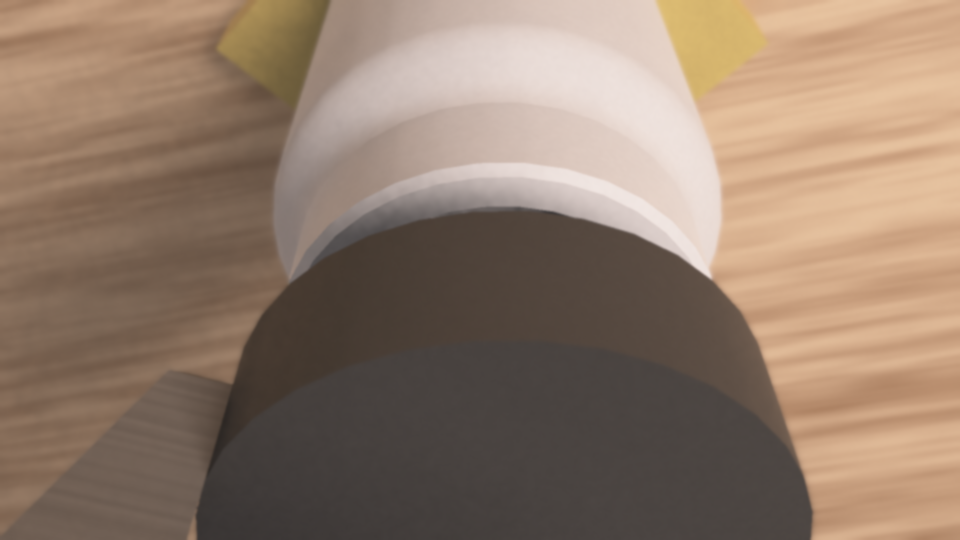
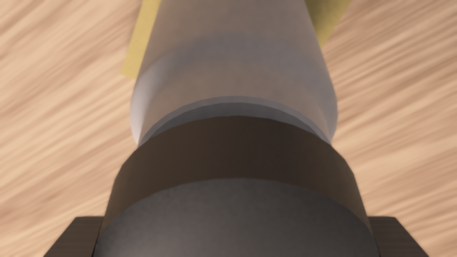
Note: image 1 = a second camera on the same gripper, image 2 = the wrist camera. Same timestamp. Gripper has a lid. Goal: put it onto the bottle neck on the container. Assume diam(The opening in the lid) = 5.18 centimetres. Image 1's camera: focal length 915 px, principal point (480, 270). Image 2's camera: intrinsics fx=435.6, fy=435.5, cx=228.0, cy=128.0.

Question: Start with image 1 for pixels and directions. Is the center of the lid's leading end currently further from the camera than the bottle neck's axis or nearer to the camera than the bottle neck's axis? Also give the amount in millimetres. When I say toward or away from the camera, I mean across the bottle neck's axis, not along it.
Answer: 1 mm further
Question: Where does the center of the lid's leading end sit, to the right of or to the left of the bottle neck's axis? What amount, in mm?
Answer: 0 mm
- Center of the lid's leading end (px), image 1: (500, 424)
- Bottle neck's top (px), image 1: (500, 354)
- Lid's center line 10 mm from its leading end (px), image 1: (501, 501)
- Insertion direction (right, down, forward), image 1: [0.00, -0.62, 0.78]
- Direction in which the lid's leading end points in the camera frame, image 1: [0.00, -0.62, 0.78]
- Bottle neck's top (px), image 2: (234, 181)
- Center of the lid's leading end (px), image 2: (234, 212)
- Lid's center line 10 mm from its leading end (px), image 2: (235, 248)
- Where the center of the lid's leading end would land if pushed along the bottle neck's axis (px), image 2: (234, 180)
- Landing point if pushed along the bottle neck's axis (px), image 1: (498, 357)
